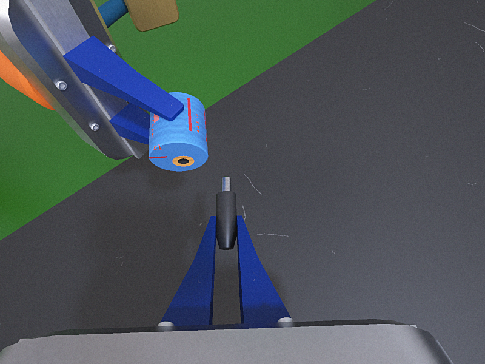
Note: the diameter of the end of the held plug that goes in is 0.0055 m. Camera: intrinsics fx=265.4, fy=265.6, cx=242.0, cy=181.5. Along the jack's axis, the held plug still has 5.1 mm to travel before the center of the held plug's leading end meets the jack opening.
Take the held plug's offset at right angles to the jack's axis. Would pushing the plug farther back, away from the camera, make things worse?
Yes

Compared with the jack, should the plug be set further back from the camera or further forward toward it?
Further forward

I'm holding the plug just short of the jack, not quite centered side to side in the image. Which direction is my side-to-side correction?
Leftward.

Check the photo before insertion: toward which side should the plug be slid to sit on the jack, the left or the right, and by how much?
The left, 23.3 mm

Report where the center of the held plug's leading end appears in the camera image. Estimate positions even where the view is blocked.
(226, 177)

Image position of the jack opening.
(183, 161)

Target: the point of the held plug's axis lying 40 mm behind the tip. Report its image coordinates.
(226, 246)

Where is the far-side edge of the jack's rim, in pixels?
(184, 164)

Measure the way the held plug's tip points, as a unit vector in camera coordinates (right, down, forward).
[-0.03, -0.90, 0.43]

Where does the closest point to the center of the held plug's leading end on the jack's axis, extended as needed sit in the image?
(183, 169)

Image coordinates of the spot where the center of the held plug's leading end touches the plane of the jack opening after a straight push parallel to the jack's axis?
(225, 169)
